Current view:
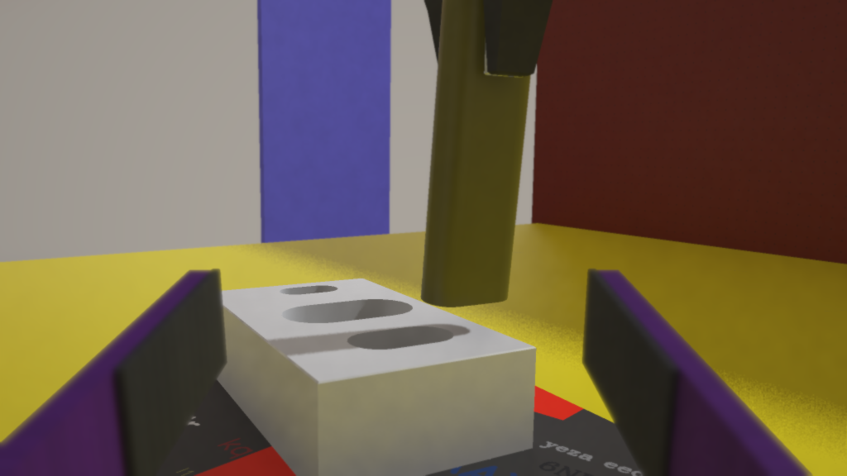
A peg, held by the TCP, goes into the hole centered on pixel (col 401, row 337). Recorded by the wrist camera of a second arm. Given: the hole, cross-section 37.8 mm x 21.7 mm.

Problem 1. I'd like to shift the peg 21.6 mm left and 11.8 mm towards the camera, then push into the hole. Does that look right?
Not yet. Swing the peg's upper end 3° left and 6° away from the camera, pivoting on its bottom. Then make that move, and slide it straight in.

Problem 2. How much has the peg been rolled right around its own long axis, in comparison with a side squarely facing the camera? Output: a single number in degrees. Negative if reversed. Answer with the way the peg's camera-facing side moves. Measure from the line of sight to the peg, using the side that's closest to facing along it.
+34
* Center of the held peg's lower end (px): (464, 297)
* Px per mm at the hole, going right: 3.0
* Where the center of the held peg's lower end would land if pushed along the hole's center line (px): (464, 329)
